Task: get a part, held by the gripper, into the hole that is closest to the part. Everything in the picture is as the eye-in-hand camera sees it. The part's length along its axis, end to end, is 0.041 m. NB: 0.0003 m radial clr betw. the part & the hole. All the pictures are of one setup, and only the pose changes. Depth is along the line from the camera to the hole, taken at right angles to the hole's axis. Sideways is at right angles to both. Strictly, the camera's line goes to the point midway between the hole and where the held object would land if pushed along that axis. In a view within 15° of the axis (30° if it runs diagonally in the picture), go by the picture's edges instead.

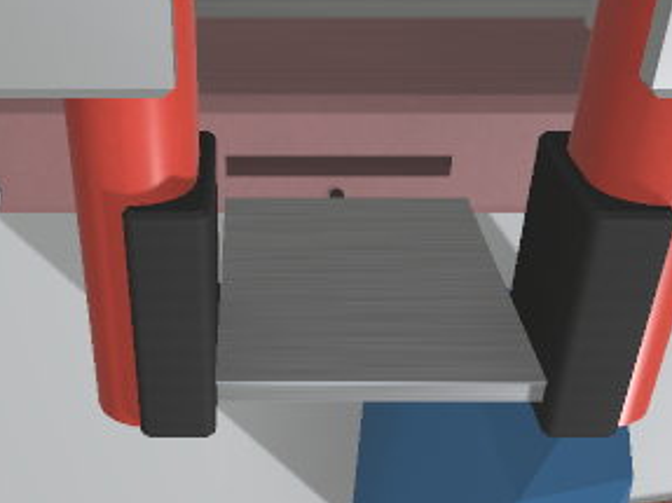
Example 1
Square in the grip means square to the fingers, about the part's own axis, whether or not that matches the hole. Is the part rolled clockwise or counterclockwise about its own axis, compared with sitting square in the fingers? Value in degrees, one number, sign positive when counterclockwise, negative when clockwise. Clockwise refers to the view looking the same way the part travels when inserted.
0
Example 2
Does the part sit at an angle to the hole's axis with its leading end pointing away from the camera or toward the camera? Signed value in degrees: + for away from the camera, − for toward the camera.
0
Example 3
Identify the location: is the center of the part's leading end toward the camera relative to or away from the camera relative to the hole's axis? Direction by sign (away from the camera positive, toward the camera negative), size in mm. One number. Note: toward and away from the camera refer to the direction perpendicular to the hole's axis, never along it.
0
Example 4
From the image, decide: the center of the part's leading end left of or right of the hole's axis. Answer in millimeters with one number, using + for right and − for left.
0
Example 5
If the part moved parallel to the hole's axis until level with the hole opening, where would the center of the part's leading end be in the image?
(338, 166)

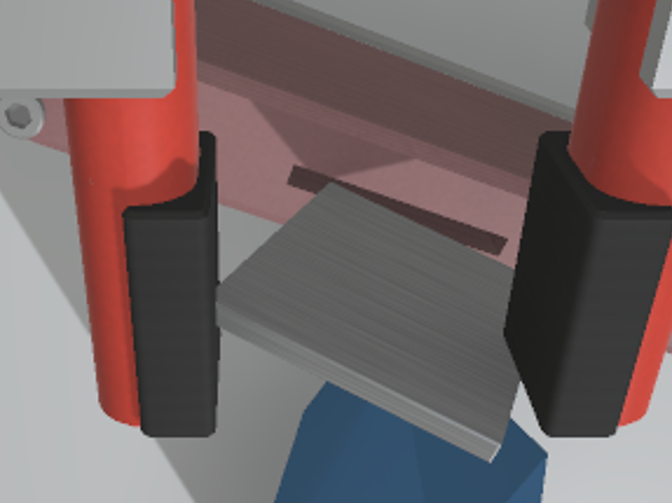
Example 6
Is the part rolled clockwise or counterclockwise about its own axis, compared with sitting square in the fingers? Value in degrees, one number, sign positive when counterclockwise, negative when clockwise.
-19
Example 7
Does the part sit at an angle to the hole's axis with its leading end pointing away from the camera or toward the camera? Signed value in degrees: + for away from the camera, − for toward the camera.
14
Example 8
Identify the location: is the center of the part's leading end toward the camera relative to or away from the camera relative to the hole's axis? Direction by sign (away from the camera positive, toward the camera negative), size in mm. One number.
2
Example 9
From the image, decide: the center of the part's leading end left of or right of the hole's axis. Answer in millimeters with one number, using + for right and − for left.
3
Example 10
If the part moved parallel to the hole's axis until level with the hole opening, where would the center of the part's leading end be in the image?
(426, 217)

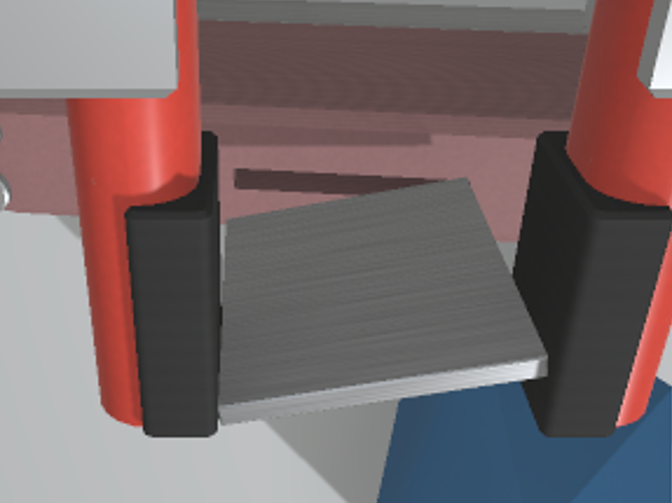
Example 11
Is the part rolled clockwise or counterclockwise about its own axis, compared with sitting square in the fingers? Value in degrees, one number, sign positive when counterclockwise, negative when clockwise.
11
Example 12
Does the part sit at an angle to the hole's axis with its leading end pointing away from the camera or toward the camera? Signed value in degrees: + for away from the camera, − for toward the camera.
1
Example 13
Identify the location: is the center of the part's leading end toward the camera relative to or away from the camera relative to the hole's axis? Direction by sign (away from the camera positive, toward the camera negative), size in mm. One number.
0
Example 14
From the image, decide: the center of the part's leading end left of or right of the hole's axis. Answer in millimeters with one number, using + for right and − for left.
0
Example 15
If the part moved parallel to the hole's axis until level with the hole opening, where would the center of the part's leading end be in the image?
(348, 184)
